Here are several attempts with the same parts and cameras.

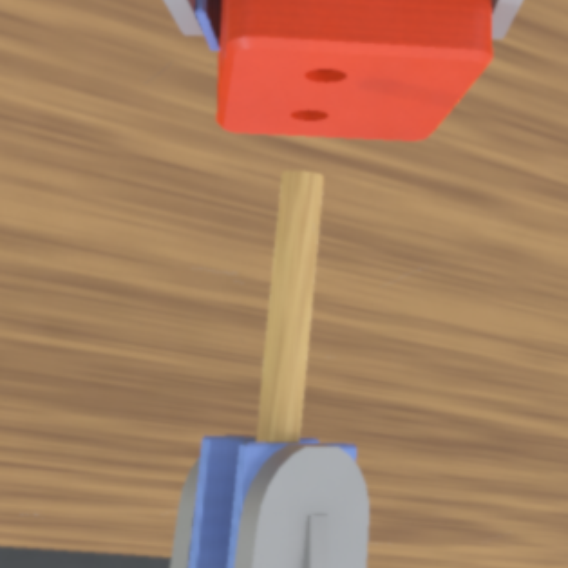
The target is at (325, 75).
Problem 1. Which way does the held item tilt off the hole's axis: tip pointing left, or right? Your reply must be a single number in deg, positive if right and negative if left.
5
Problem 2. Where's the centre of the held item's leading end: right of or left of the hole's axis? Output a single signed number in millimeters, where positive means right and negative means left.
-3
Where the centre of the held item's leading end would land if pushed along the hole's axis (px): (304, 73)
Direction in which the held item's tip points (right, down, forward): [0.09, -0.99, 0.14]

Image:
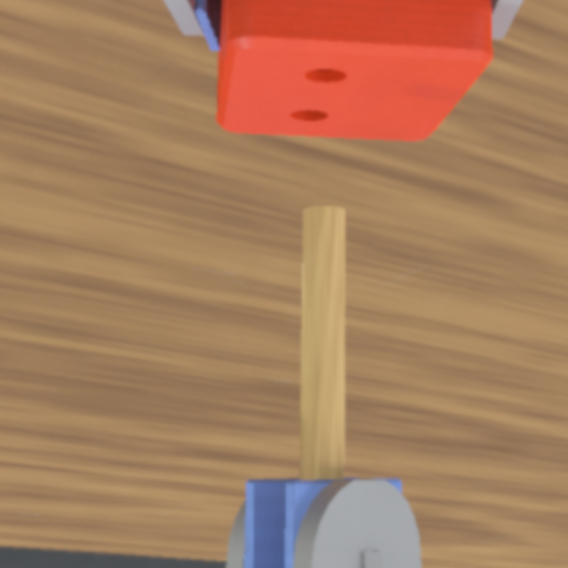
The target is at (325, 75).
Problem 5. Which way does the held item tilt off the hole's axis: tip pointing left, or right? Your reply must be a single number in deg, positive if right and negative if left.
0
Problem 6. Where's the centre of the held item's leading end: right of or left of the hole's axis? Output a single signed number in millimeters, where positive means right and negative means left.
0
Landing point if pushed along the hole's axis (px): (325, 75)
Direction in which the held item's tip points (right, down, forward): [0.01, -0.98, 0.21]

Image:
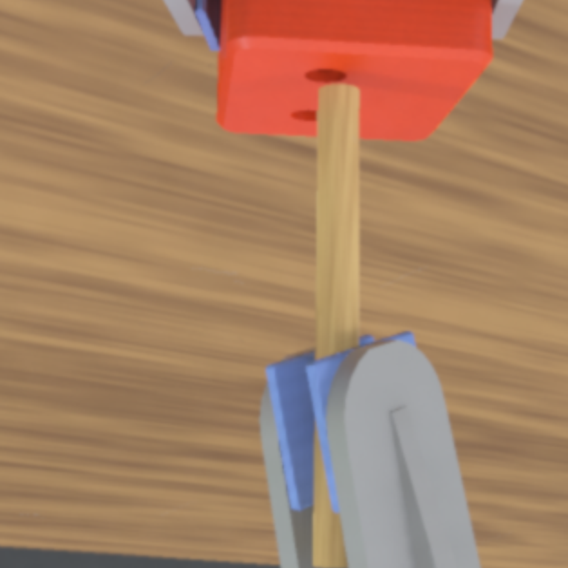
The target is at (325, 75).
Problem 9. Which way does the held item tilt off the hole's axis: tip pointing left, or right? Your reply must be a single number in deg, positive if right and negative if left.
0
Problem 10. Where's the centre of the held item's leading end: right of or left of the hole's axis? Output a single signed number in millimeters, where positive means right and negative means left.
2
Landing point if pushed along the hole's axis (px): (338, 75)
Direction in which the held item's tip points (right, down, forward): [0.01, -0.98, 0.21]

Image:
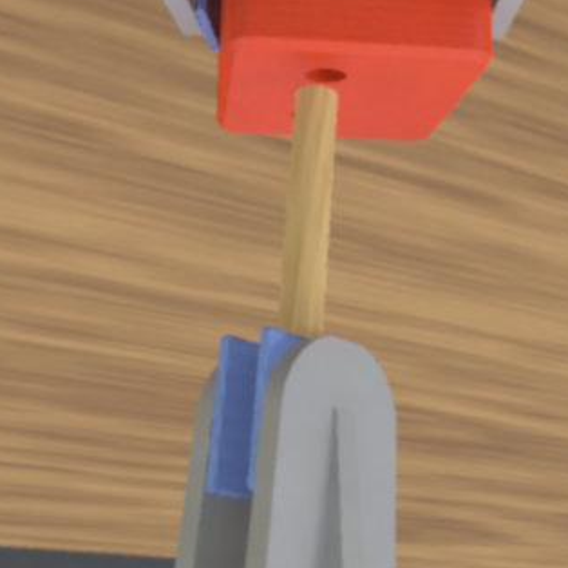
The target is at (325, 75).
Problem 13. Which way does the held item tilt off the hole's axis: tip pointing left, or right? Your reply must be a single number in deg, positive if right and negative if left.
3
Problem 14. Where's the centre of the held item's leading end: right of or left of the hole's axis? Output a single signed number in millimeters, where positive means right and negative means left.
-1
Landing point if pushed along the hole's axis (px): (317, 72)
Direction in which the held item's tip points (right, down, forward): [0.06, -0.93, 0.35]

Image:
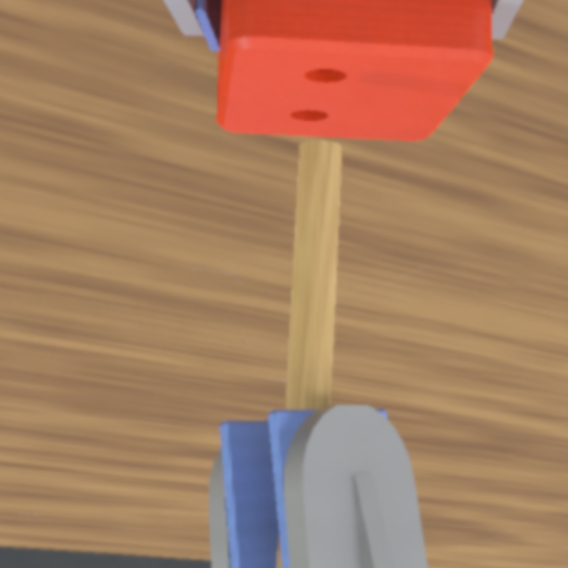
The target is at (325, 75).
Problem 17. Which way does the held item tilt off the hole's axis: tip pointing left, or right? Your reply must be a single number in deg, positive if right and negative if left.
2
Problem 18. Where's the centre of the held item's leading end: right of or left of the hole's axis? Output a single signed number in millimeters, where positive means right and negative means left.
-1
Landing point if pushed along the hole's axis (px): (321, 69)
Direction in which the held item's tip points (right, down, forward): [0.04, -0.97, 0.25]

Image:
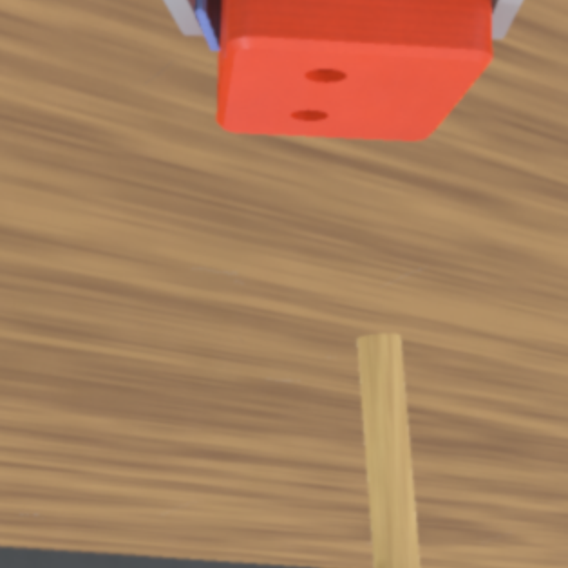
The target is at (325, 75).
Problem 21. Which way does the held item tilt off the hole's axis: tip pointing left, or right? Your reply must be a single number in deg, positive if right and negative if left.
-4
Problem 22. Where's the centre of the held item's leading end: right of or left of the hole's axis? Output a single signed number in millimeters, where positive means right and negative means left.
7
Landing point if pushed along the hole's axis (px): (378, 73)
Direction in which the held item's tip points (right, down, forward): [-0.07, -0.96, 0.26]

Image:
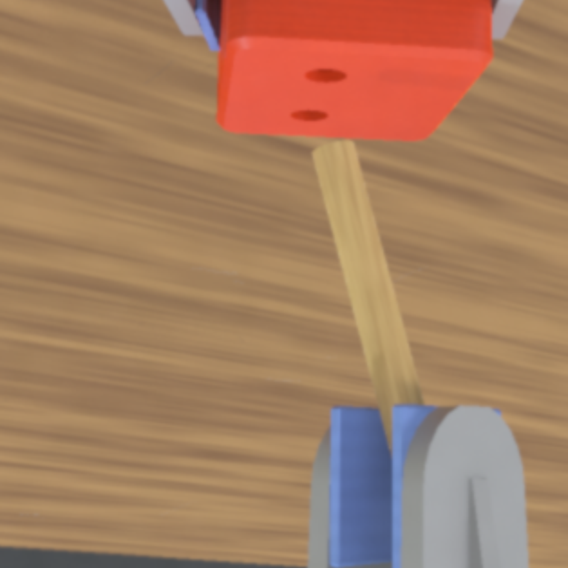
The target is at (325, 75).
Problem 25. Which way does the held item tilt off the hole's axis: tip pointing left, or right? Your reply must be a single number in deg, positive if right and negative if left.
-15
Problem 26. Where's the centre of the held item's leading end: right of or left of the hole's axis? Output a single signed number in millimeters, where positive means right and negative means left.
1
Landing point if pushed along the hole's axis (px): (333, 66)
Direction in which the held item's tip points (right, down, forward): [-0.25, -0.94, 0.21]

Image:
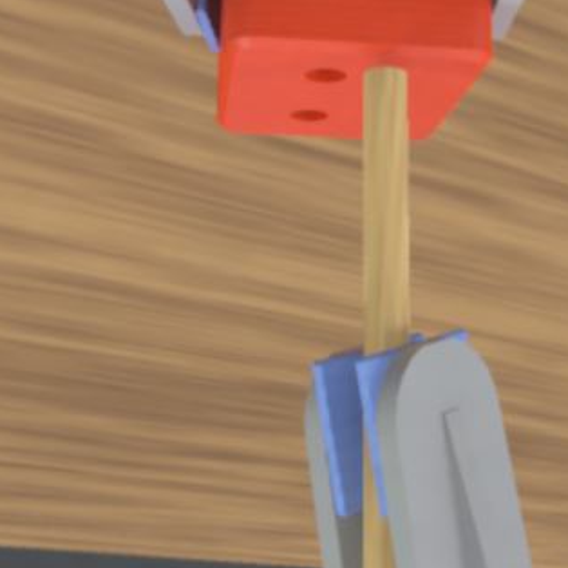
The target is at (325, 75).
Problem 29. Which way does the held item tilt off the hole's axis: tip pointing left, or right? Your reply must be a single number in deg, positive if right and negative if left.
0
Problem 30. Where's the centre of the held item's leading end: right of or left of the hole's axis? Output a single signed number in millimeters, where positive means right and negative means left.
8
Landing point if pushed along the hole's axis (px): (385, 55)
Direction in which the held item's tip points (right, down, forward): [0.00, -0.98, 0.20]
